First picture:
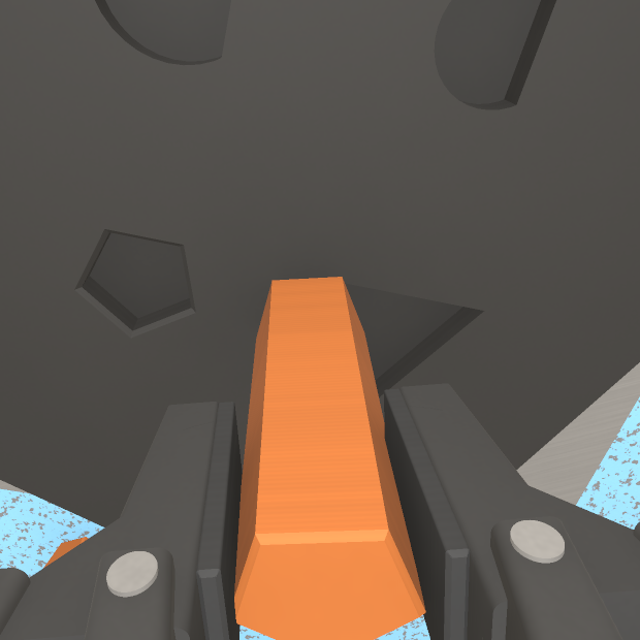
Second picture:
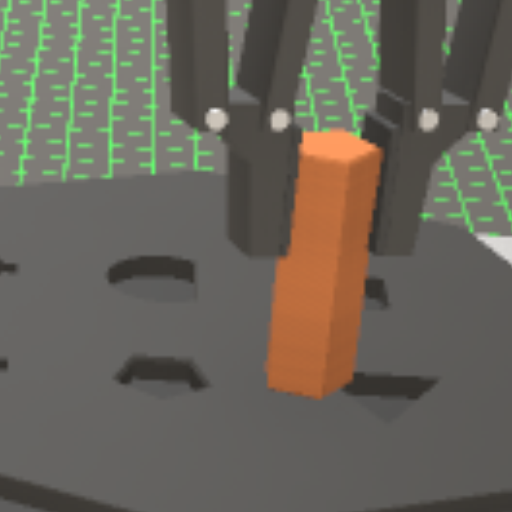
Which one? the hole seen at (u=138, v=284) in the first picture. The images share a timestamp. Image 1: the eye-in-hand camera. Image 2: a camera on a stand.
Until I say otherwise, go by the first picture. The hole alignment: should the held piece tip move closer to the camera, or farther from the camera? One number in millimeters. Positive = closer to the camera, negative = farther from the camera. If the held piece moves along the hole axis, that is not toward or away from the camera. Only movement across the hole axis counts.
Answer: 0

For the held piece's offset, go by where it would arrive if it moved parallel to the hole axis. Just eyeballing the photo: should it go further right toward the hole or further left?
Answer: It should go further left.

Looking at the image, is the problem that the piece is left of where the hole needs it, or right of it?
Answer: It's right of it.

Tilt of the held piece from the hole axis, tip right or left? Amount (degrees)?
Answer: 1° right

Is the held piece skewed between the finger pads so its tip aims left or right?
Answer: Right

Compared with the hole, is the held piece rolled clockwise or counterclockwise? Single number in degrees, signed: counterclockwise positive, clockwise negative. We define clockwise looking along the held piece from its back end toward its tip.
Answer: +16

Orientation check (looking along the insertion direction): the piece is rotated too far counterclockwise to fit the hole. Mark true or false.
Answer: True
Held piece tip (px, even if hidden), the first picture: (309, 318)
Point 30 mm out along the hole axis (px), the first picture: (95, 371)
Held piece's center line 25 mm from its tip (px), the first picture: (313, 393)
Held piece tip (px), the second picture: (304, 379)
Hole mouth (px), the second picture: (162, 375)
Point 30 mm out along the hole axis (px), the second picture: (172, 264)
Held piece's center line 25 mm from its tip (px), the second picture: (315, 287)
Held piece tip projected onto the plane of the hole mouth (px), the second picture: (304, 384)
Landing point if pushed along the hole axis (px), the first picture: (308, 315)

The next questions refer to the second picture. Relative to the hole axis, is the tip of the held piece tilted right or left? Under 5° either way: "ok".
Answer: ok
